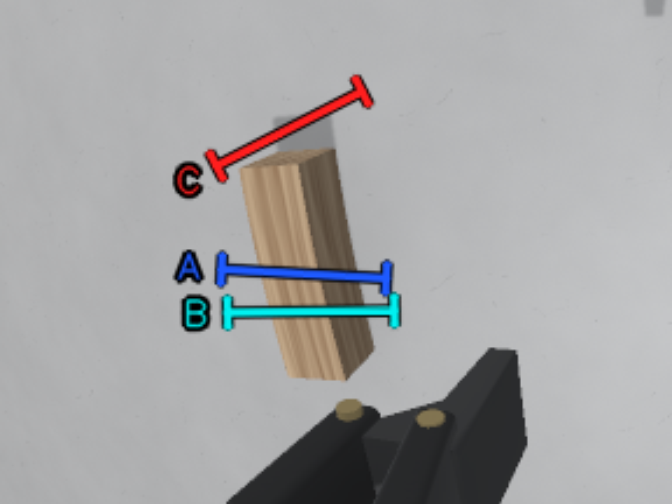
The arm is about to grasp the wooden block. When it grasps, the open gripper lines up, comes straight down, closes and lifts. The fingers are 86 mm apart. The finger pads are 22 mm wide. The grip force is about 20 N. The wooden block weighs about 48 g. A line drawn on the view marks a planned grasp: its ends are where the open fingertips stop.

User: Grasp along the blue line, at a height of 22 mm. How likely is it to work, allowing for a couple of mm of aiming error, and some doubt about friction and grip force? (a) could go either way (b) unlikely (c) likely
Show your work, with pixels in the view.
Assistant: Open fingertips: (221, 269) and (386, 278)
Way in: clear.
The fingers overlap it by 7 mm from their tips.
Width at the pads: 30 mm
Once gripped, the pads press on it head-on.
Weight: about 48 g
Center of mass: (307, 265), 1 mm horizontally from the middle of where it's gripped
The pads can hold that.
Answer: c
